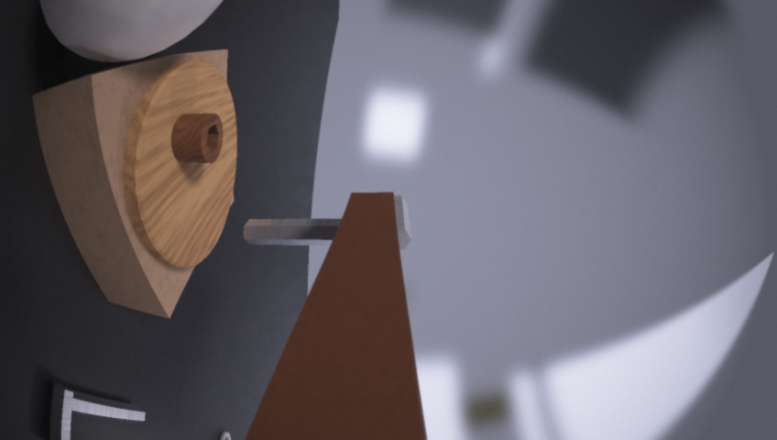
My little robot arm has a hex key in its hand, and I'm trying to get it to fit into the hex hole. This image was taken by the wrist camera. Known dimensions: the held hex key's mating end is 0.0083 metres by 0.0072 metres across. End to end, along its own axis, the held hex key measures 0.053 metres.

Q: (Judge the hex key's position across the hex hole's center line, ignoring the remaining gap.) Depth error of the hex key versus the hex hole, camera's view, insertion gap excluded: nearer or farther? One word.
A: farther

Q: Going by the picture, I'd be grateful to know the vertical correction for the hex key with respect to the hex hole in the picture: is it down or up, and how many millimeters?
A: Up, 28 mm

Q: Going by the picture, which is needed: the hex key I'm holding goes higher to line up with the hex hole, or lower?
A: higher

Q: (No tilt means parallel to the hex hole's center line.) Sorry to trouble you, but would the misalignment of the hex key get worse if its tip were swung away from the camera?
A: Yes

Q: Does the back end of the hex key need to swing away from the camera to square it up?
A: Yes

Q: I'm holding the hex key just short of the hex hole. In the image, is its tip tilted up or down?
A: Down
